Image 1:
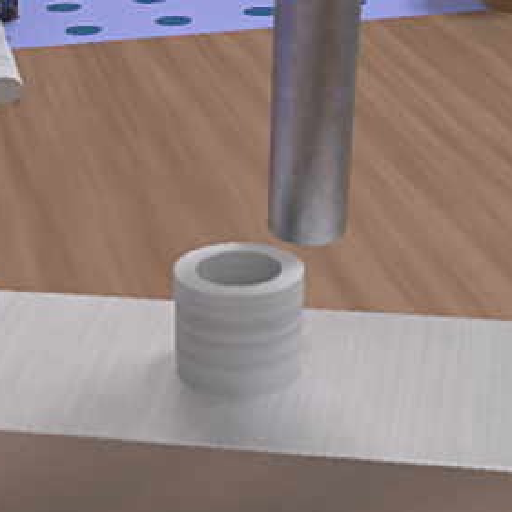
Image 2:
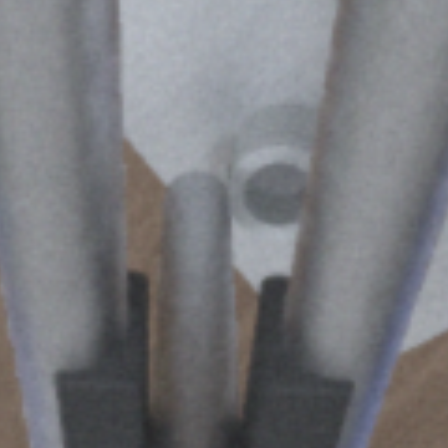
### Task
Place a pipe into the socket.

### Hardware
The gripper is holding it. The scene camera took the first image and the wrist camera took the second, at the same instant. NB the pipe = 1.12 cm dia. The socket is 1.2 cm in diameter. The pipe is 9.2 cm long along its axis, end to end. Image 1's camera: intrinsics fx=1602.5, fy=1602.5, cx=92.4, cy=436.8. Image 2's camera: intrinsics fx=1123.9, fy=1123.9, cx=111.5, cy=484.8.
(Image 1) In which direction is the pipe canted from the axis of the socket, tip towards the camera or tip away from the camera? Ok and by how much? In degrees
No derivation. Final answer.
9 deg away

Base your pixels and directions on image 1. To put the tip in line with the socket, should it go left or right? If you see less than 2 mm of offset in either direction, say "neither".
Left

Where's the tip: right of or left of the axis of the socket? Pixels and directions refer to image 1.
Right

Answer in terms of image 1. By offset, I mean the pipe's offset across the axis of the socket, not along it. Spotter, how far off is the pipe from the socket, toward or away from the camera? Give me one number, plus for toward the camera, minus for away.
-10.0 mm

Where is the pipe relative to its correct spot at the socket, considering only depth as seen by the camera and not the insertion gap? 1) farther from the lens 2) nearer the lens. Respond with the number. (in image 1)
1

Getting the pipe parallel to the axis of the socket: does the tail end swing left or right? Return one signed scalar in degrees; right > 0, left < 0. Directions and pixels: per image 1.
-1

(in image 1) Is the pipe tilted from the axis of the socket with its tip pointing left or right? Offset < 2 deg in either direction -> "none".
none

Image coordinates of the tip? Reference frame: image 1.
(306, 225)

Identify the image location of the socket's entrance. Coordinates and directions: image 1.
(238, 268)

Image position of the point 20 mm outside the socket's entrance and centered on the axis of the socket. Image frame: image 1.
(239, 128)

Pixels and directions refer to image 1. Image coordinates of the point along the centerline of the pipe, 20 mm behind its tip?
(313, 95)

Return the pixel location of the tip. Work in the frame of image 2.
(196, 202)

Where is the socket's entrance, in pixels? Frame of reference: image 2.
(279, 195)

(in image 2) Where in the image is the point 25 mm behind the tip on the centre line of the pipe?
(196, 269)

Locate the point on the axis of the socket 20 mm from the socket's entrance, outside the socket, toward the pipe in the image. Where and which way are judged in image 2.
(272, 261)

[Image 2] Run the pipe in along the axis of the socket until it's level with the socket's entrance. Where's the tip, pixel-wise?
(197, 195)

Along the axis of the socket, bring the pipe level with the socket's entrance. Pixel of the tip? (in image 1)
(306, 240)
